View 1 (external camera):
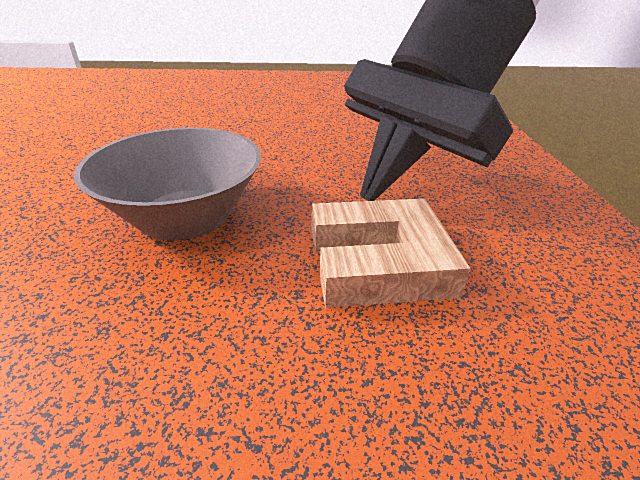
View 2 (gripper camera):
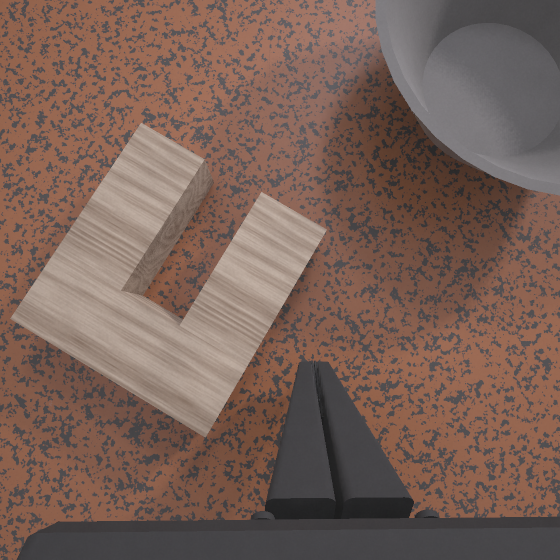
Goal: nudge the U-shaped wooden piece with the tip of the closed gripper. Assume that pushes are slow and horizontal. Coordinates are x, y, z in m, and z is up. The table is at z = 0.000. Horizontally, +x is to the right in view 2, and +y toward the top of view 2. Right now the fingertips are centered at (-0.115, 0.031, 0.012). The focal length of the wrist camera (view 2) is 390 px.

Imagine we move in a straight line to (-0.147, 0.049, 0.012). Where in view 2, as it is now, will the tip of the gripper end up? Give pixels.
(228, 315)

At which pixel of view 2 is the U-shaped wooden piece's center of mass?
(174, 285)

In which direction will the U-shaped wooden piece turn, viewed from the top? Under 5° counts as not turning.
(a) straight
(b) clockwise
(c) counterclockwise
a

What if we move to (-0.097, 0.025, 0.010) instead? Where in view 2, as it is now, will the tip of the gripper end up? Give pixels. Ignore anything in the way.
(361, 380)

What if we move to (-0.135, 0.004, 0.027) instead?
(258, 454)
